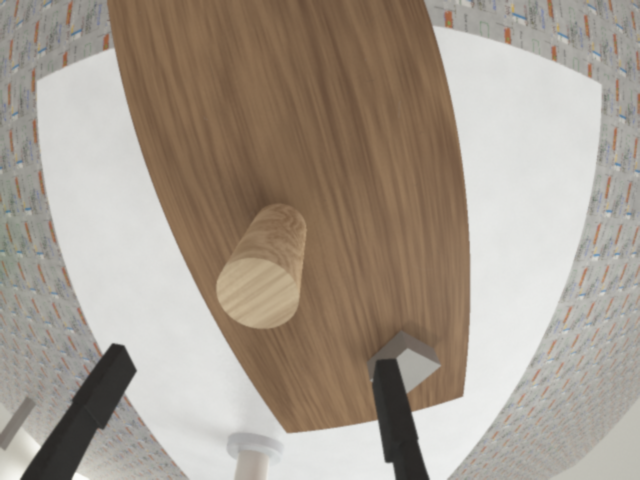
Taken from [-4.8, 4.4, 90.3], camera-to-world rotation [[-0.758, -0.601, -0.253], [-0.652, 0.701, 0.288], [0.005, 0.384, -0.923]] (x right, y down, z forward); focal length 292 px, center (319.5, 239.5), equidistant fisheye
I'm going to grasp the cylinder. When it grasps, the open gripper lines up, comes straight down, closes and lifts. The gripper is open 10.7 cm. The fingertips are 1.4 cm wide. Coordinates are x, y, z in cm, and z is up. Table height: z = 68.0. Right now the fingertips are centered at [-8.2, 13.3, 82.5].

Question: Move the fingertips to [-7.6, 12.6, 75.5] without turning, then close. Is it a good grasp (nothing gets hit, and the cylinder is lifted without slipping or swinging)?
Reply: Yes

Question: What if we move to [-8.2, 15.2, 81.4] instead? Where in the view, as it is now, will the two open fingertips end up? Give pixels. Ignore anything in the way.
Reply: [132, 359] and [340, 376]

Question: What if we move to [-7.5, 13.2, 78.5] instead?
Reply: [154, 299] and [352, 304]

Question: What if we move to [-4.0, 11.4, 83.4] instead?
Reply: [55, 285] and [325, 300]

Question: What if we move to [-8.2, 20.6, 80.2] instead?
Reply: [122, 382] and [274, 405]
